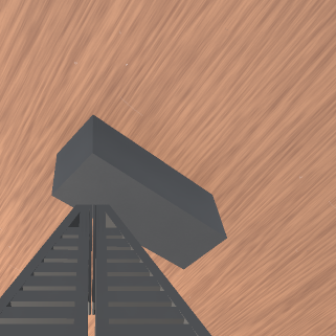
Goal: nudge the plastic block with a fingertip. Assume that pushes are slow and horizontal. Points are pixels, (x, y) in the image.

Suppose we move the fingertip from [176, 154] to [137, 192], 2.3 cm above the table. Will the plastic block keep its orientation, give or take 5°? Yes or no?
No
